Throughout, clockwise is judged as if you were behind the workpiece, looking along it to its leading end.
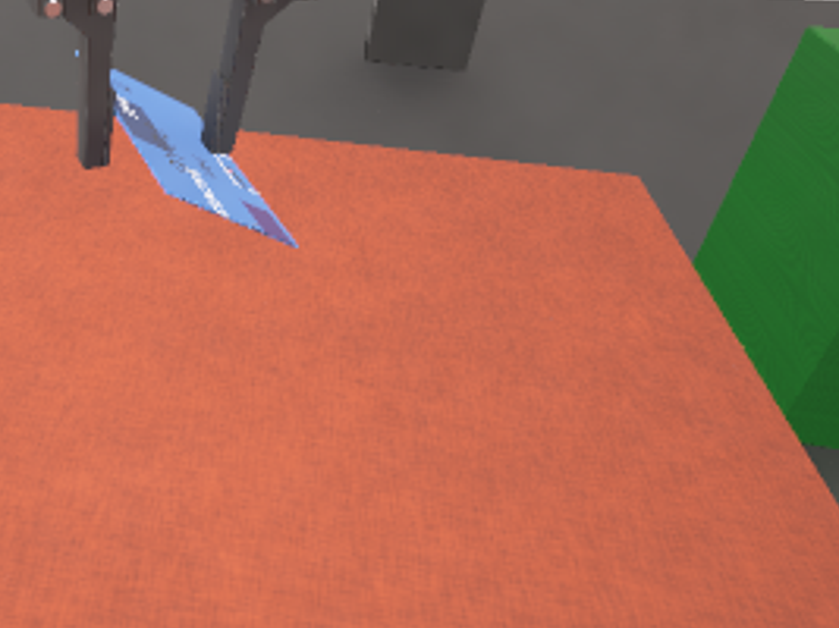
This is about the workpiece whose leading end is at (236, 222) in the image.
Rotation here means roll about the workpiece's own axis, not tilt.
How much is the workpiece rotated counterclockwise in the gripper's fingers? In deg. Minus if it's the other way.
+30
